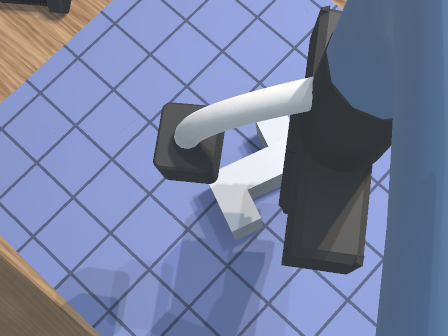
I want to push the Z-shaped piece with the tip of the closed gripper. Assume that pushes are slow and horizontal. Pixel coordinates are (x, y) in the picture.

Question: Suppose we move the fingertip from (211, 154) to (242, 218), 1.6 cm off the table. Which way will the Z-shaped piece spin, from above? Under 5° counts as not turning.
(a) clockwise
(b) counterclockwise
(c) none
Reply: b
